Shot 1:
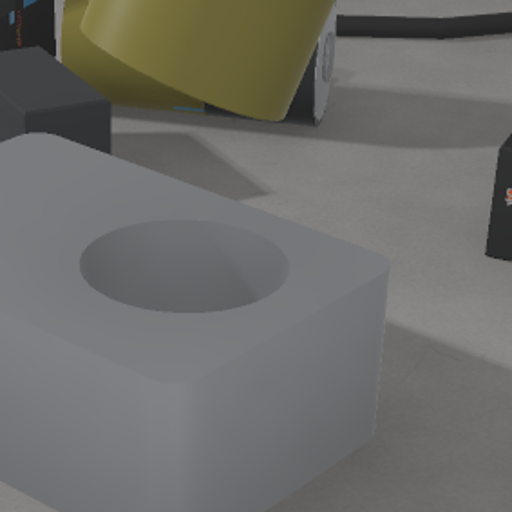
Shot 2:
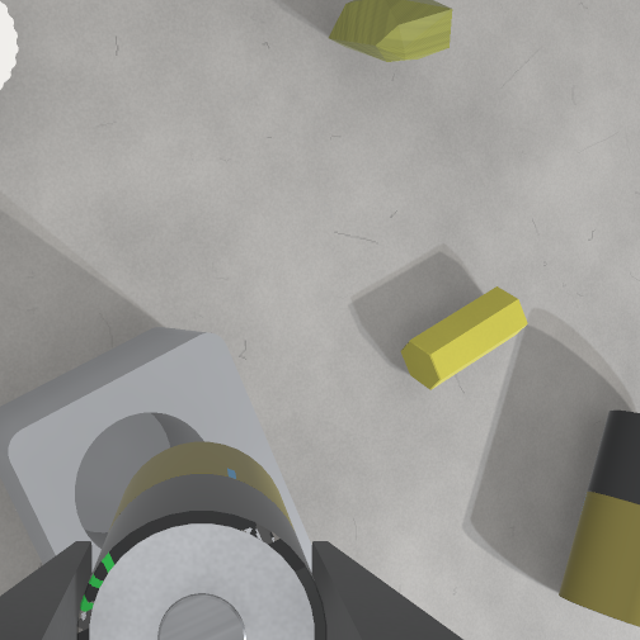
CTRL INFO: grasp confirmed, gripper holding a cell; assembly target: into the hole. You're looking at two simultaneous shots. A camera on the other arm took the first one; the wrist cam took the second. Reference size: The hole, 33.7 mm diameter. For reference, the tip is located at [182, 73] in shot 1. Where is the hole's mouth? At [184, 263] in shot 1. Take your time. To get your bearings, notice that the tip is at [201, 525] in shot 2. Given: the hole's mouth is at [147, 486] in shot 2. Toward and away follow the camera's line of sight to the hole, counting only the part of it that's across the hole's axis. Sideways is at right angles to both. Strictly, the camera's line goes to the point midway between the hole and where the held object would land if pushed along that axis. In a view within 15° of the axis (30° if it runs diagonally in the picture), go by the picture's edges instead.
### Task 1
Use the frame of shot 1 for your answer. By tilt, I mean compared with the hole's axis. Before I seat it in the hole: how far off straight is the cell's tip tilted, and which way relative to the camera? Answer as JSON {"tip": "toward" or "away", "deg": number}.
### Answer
{"tip": "toward", "deg": 9}
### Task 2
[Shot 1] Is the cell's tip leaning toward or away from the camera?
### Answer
It's leaning toward the camera.
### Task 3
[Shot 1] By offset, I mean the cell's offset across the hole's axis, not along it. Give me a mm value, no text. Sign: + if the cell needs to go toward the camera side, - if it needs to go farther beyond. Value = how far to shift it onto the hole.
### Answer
1.4
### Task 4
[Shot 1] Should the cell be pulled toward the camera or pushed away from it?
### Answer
pulled
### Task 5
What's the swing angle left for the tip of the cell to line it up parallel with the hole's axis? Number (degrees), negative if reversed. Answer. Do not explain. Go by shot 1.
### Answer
-22
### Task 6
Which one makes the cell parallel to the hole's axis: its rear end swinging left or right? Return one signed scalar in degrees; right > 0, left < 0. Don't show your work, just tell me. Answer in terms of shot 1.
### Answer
-22
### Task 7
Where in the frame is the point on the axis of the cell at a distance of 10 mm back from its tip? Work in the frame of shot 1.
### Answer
[209, 9]
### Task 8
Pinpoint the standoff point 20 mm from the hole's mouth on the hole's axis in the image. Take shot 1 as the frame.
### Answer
[186, 144]
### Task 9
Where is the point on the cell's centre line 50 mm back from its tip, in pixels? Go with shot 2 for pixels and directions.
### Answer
[201, 609]
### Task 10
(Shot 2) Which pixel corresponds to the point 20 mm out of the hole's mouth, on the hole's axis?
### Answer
[181, 506]
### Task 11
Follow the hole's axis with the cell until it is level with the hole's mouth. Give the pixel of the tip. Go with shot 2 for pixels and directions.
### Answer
[147, 493]
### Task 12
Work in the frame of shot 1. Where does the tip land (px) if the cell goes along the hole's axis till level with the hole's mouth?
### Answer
[180, 260]
